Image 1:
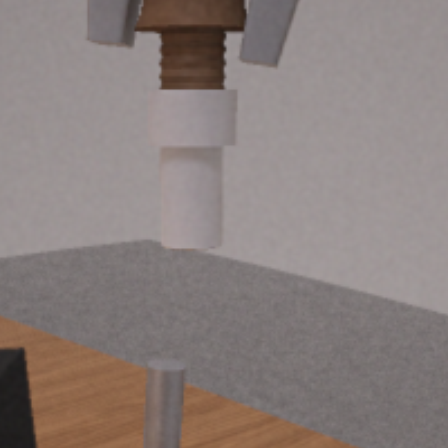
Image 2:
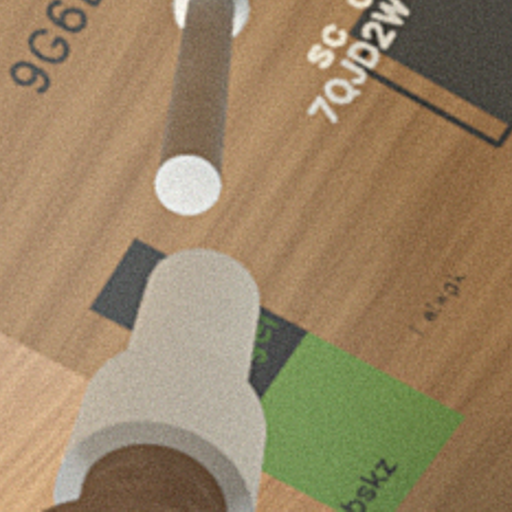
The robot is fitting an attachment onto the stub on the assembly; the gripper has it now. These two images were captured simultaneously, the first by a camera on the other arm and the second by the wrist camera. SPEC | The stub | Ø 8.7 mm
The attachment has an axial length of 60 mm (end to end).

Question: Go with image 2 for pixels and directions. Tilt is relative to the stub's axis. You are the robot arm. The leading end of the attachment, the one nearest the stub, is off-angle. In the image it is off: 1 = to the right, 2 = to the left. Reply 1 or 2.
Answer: 1
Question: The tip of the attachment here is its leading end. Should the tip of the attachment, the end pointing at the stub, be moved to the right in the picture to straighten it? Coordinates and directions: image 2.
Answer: No
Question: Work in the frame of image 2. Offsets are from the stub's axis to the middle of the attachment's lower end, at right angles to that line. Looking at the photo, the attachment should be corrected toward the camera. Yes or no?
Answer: No
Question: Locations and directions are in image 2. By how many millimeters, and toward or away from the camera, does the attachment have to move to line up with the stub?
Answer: 1.0 mm away from the camera.
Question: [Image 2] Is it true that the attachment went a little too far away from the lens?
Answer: No
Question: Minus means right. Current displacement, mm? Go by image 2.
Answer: -3.4 mm
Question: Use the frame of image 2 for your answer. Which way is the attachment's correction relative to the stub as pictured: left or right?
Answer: Left
